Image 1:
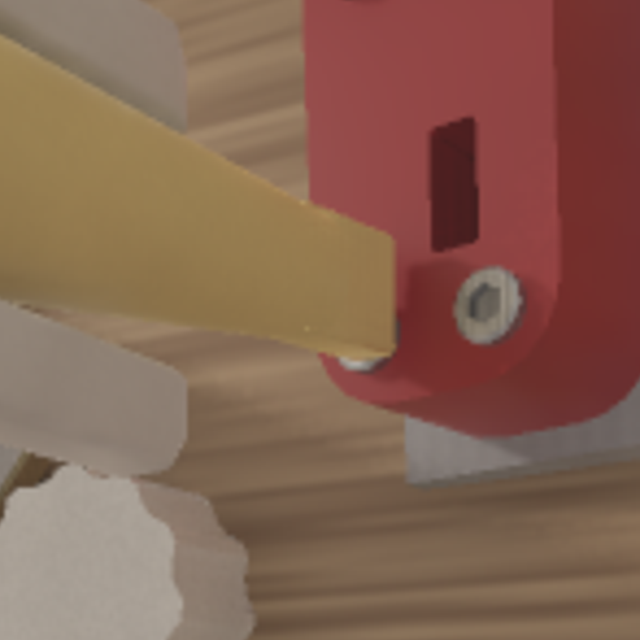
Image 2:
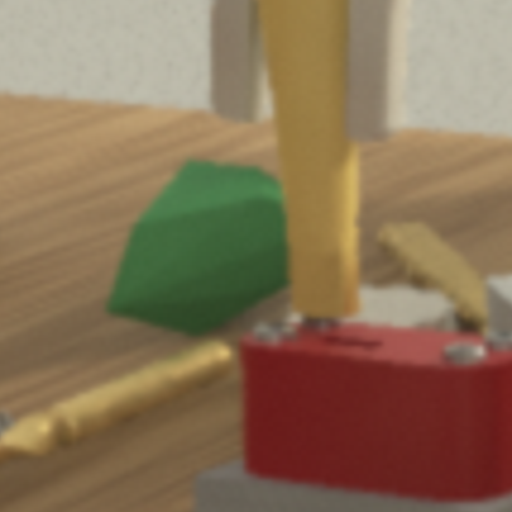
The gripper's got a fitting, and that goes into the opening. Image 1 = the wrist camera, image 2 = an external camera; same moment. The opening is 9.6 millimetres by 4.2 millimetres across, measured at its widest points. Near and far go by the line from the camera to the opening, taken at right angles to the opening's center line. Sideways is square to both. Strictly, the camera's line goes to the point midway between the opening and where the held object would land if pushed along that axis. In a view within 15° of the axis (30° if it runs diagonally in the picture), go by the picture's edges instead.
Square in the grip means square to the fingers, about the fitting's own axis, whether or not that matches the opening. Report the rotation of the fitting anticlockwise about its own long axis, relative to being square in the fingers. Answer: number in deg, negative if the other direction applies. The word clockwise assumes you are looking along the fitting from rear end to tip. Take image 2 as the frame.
-3.0
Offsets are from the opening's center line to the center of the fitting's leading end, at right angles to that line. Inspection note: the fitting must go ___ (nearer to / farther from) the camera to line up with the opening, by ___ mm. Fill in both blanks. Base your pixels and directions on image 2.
Nearer to, 9.5 mm
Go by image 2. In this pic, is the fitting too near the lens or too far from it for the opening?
Too far
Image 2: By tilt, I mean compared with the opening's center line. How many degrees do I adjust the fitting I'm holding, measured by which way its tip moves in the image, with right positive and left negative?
-2.2°
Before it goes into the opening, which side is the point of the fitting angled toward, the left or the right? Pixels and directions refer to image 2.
It's angled toward the right.
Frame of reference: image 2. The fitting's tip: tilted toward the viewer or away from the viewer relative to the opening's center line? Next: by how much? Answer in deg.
toward, 1.5 degrees
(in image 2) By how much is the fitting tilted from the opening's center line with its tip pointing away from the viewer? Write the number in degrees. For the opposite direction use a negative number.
-1.5
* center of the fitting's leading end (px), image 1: [374, 299]
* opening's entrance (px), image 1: [453, 185]
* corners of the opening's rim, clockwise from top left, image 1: [427, 129], [475, 113], [479, 241], [431, 254]
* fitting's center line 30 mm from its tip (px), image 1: [124, 216]
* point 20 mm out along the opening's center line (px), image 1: [307, 100]
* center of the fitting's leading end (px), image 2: [326, 315]
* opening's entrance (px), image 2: [351, 342]
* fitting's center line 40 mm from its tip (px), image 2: [309, 29]
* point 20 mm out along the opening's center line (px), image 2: [348, 198]
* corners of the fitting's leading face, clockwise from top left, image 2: [293, 315], [309, 311], [360, 314], [344, 318]
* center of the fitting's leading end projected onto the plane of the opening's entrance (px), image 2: [327, 330]
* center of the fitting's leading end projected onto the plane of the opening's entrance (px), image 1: [388, 305]
